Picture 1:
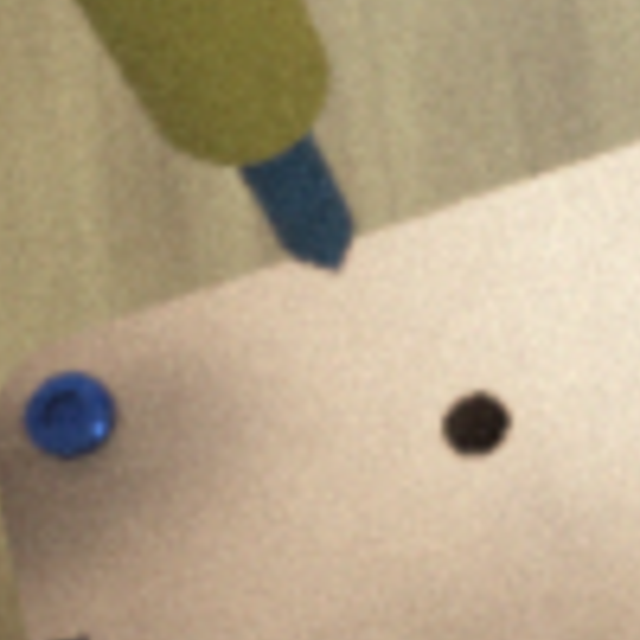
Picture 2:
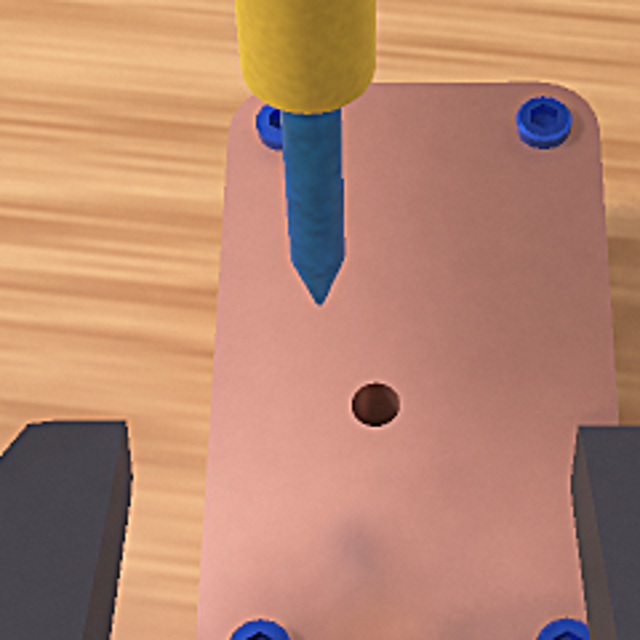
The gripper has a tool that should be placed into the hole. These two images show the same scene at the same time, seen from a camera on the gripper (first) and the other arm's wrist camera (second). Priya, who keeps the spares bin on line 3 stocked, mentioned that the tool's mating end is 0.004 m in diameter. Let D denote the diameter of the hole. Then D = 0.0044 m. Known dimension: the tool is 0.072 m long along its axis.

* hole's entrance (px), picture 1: (476, 425)
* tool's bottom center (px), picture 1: (337, 268)
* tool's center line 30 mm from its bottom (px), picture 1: (216, 43)
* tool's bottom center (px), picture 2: (319, 302)
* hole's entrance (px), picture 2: (375, 404)
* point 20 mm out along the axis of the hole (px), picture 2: (367, 286)
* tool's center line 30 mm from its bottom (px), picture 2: (306, 13)
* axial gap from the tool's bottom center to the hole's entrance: 21.1 mm
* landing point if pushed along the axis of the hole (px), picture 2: (335, 425)
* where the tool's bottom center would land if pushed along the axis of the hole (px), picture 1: (429, 385)
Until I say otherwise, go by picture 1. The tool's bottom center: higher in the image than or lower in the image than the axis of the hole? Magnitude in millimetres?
higher, 2.6 mm
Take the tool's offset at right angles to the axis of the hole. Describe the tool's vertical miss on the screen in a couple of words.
Too far up
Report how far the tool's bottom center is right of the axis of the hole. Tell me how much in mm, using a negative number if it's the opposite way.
-3.2
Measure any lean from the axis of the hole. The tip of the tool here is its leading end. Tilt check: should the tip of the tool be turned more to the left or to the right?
right
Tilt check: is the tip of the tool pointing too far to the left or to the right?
left
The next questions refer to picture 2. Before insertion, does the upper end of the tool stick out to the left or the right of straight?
right
